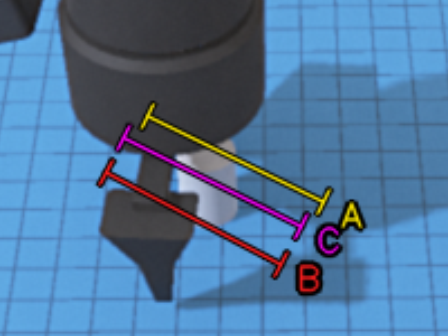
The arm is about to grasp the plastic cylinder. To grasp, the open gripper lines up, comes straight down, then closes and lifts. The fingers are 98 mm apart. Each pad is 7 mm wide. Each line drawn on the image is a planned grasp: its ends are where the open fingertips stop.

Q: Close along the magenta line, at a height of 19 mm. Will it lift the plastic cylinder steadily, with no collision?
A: Yes
